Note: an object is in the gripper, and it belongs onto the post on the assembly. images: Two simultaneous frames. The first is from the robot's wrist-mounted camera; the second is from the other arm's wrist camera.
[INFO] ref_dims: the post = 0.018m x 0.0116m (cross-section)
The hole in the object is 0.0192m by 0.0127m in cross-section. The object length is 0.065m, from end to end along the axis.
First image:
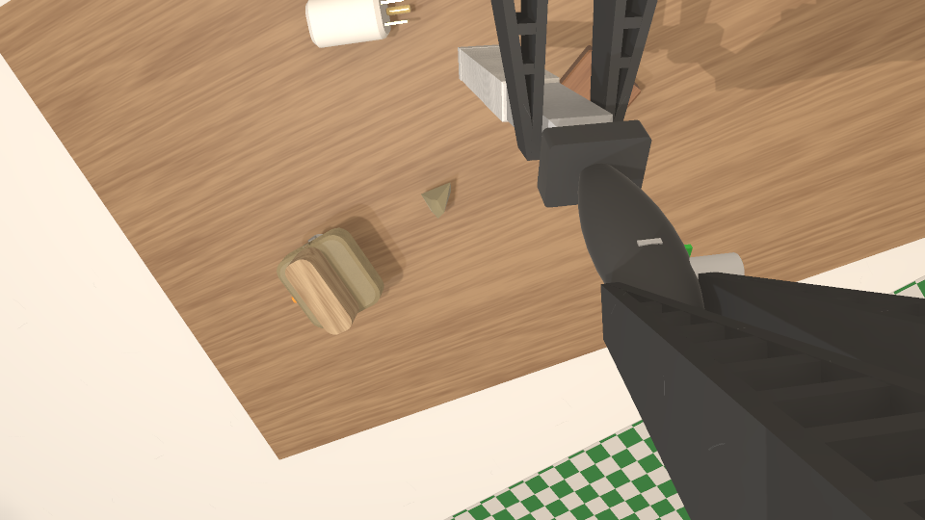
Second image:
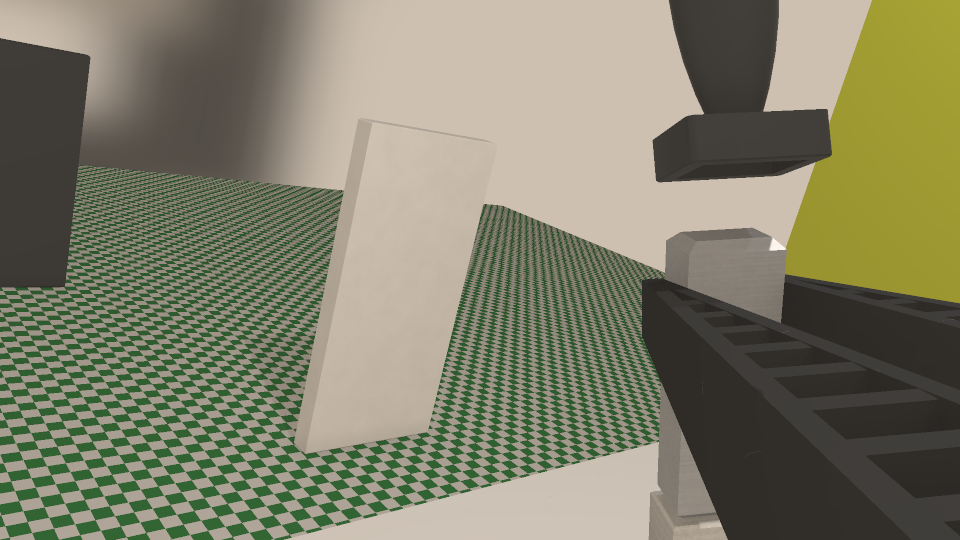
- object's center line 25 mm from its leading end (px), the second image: (727,34)
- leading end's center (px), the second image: (739,169)
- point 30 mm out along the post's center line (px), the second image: (735,64)
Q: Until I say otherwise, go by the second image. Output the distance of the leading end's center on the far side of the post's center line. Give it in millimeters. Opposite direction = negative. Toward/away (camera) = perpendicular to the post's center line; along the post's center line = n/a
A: +1.9
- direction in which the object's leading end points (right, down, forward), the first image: [-0.17, -0.67, 0.72]
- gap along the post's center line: 11.6 mm
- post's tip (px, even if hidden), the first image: (582,139)
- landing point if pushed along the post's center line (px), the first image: (573,143)
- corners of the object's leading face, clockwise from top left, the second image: (653,182), (691,162), (835,155), (780,176)
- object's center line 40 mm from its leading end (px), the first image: (641,259)
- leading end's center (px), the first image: (587,154)
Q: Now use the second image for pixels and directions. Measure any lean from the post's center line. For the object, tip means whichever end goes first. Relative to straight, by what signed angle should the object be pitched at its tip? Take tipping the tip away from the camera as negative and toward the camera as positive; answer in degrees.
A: -18°
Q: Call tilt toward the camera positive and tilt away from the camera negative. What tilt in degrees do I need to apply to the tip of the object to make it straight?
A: -18°
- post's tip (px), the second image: (725,234)
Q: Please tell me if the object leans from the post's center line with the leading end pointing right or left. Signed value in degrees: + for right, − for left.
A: +8
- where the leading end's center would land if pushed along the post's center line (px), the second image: (735,232)
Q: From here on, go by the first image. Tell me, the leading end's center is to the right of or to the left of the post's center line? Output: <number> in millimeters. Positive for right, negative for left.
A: -2.4
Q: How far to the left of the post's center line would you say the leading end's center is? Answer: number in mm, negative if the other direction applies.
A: +2.4
